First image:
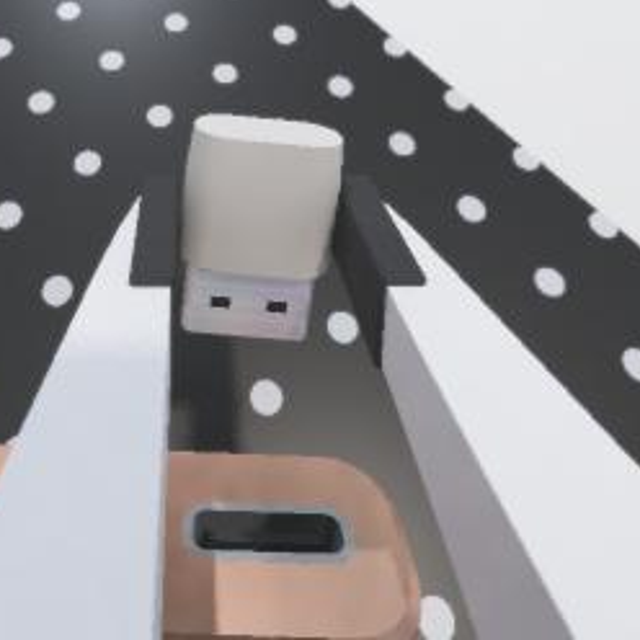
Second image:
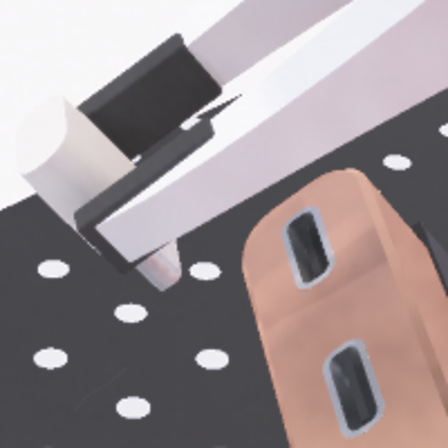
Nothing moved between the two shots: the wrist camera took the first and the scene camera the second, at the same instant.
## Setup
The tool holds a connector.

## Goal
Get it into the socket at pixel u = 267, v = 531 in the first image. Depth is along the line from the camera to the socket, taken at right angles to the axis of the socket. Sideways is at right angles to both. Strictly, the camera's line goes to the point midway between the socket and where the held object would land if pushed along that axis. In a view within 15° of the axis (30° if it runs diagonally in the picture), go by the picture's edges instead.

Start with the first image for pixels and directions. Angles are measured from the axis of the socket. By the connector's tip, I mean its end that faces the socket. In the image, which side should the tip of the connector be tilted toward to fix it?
Right
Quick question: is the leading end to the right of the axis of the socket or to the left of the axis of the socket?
left
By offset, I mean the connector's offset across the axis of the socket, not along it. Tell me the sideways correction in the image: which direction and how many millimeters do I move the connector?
Right, 5 mm
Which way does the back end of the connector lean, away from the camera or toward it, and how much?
Away from the camera, 2.0 degrees.
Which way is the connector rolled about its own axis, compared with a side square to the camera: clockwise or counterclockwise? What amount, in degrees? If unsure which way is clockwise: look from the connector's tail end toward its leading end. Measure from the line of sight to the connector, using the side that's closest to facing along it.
counterclockwise, 8.8°
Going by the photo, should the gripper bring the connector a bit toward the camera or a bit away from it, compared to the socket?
A bit toward the camera, 17 mm.
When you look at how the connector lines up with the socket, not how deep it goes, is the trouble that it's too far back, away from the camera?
Yes
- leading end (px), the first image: (243, 327)
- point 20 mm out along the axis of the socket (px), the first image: (278, 382)
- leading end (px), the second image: (167, 258)
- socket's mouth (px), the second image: (307, 247)
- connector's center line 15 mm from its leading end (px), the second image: (101, 193)
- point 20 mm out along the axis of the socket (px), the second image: (231, 163)
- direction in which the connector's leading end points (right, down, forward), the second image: [0.58, 0.58, 0.57]
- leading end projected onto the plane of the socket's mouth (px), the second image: (225, 316)
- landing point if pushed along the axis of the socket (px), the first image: (237, 421)
